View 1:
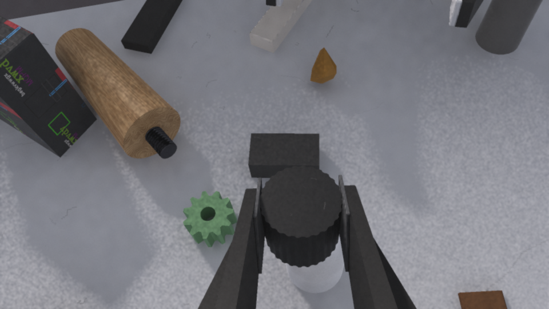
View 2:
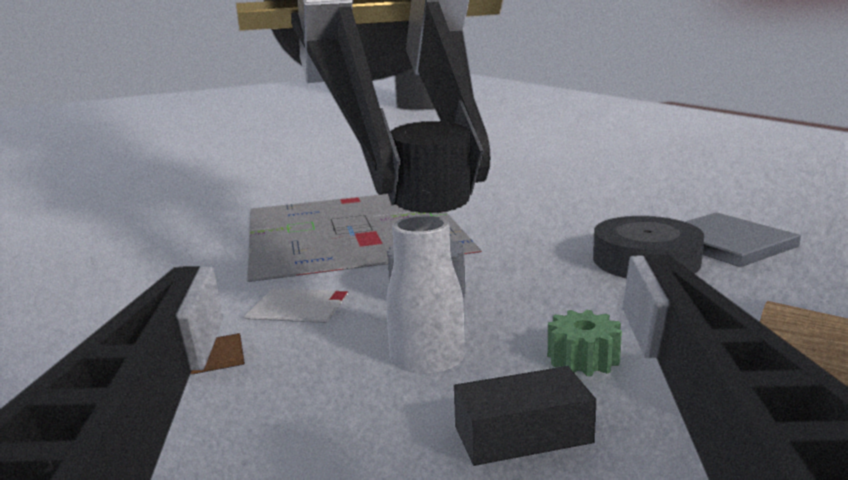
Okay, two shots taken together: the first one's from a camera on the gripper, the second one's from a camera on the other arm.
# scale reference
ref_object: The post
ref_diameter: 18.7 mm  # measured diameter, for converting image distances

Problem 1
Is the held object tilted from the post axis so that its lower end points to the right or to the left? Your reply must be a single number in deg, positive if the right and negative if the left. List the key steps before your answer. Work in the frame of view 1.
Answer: Lower end at (301, 232)
20 mm back along its center line: (300, 203)
If it were straight, that would be at (300, 210)
The difference has a component of 0.0 px to the left
At about 3.18 px/mm, that's 0.0 / 3.18 = 0.0 mm
Its upper end leans asin(0.0 / 20) = 0° that way
Answer: 0

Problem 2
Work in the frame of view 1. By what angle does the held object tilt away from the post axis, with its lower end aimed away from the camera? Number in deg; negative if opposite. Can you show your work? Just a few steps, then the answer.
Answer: Lower end at (301, 232)
20 mm back along its center line: (300, 203)
If it were straight, that would be at (300, 210)
The difference has a component of 6.9 px further from the camera
At about 2.94 px/mm, that's 6.9 / 2.94 = 2.3 mm
Its upper end leans asin(2.3 / 20) = 7° that way, so its lower end points nearer to the camera
Answer: -7

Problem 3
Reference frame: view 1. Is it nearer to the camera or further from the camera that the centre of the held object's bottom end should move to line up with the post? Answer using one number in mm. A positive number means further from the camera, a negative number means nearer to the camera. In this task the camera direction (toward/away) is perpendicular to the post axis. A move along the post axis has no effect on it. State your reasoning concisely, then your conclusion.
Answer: View 1: lower end at (301, 232), post at (315, 227)
View 2: lower end at (430, 197), post at (420, 223)
Let g be the gap along the axis, d the offset away from view 1's camera, and s the offset to the right in view 1
s ≈ -4.9 mm
In view 1 it looks -1.9 mm out along the axis: 0.35 g + 0.94 d + 0.04 s = -1.9
In view 2 it looks 8.5 mm out along the axis: 0.95 g - 0.3 d - 0.07 s = 8.5
Solving: g = 7.2 mm, d = -4.5 mm
Answer: 4.5

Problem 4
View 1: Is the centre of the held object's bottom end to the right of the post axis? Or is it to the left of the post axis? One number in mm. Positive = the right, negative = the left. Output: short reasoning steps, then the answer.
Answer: Lower end at (301, 232), post at (315, 227)
Gap along the axis ≈ 7.1 mm
Pushed straight on, it lands at (302, 239)
Its miss has a component of 13.4 px to the left
Scale that way ≈ 2.72 px/mm
Offset = 13.4 / 2.72 = 4.9 mm
Answer: -4.9
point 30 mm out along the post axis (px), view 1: (316, 193)
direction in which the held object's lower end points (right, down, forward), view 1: [0.07, 0.59, 0.80]
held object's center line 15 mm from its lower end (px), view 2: (430, 154)
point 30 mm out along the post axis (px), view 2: (415, 132)
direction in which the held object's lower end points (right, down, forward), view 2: [0.02, 0.90, 0.44]
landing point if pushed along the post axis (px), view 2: (431, 218)

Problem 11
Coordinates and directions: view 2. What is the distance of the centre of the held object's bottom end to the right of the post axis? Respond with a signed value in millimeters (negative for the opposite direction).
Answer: 3.8

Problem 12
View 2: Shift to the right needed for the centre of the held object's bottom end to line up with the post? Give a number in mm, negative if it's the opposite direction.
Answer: -3.8
